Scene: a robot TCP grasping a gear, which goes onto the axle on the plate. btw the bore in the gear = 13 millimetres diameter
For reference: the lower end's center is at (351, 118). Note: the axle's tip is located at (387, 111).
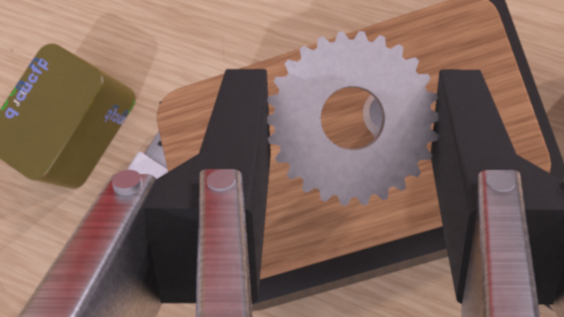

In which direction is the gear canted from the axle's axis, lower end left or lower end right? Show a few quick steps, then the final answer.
Lower end at (351, 118)
10 mm back along its center line: (353, 118)
If it were straight, that would be at (343, 108)
The difference has a component of 9.0 px right
At about 4.94 px/mm, that's 9.0 / 4.94 = 1.8 mm
Its top leans asin(1.8 / 10) = 10° that way, so its lower end points left
Answer: left

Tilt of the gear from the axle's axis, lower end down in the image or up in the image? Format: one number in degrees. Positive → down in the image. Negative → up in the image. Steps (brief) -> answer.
Lower end at (351, 118)
10 mm back along its center line: (353, 118)
If it were straight, that would be at (343, 108)
The difference has a component of 10.1 px down in the image
At about 4.89 px/mm, that's 10.1 / 4.89 = 2.1 mm
Its top leans asin(2.1 / 10) = 12° that way, so its lower end points up in the image
Answer: -12

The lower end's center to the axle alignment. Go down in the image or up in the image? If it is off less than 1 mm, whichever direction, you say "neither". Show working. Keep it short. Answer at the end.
Lower end at (351, 118), axle at (387, 111)
Gap along the axis ≈ 5.0 mm
Pushed straight on, it lands at (354, 122)
Its miss has a component of 10.3 px down in the image
Scale that way ≈ 4.49 px/mm
Offset = 10.3 / 4.49 = 2.3 mm
Answer: up
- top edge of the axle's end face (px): (387, 92)
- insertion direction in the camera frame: [0.19, 0.22, 0.96]
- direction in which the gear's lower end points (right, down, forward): [0.00, 0.01, 1.00]
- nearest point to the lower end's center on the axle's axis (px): (385, 106)
